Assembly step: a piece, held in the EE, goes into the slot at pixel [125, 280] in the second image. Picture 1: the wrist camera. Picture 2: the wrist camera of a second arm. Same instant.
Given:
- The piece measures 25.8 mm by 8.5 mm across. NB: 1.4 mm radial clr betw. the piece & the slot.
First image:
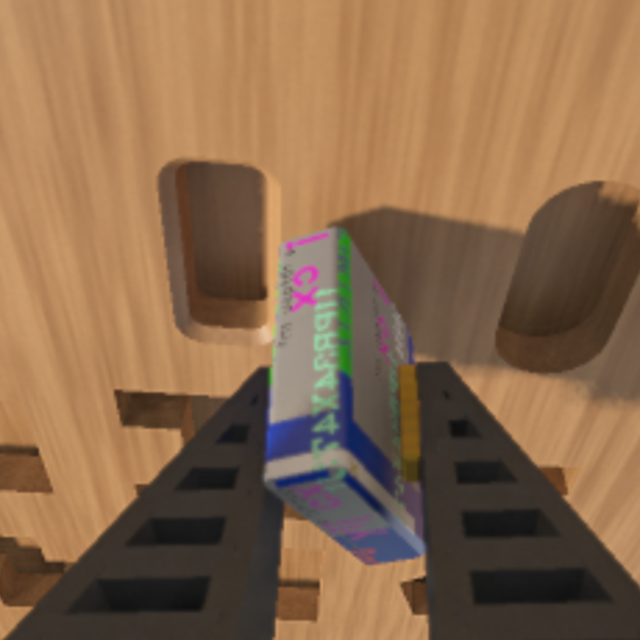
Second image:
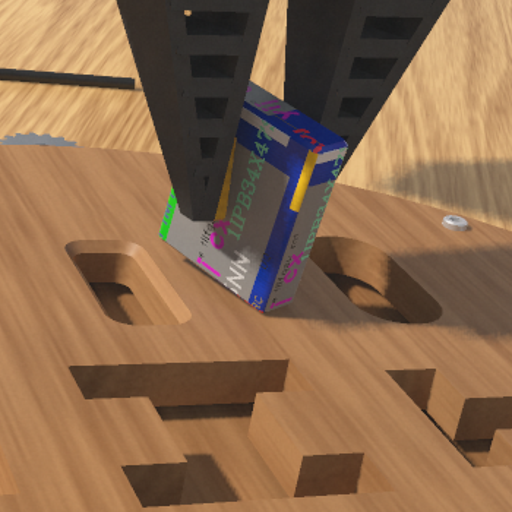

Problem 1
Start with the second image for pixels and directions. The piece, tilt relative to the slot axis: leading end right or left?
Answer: Left
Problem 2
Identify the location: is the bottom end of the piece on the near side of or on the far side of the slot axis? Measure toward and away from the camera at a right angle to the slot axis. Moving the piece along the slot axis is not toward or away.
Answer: Far side
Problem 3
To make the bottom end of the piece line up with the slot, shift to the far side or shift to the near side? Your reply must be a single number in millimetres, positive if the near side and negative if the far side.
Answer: 5
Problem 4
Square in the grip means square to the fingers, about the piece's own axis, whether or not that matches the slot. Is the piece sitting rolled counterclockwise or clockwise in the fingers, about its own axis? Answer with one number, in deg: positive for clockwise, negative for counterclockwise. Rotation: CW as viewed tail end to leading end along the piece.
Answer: -20
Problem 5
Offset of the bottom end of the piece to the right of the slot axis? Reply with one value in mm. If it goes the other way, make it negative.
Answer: 16
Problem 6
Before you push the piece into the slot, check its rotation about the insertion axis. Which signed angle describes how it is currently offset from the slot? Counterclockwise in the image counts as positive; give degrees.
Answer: +27°
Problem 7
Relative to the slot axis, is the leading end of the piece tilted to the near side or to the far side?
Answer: Far side
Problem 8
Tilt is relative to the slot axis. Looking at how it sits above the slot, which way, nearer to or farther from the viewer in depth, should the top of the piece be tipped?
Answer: Away from the viewer
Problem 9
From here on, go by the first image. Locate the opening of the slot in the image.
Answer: (223, 262)
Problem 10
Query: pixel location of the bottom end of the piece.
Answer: (351, 291)
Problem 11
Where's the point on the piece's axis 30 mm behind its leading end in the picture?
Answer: (354, 518)
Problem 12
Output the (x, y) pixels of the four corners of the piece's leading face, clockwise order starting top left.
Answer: (285, 241), (338, 225), (407, 333), (362, 344)
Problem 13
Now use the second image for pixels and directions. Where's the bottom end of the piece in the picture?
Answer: (223, 270)
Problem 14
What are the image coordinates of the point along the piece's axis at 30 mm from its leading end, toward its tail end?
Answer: (273, 113)
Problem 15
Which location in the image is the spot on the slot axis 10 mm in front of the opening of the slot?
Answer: (134, 225)
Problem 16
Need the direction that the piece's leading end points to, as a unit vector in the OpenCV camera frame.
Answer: [-0.22, 0.81, 0.54]
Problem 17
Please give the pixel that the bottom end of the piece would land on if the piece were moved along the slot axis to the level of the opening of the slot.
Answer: (221, 282)
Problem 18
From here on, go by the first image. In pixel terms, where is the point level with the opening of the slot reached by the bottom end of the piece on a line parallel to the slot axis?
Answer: (351, 279)
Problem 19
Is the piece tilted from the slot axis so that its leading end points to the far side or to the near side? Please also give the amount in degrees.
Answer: Near side, 8°
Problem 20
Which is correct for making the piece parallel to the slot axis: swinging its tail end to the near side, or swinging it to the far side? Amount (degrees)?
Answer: Near side, 8°
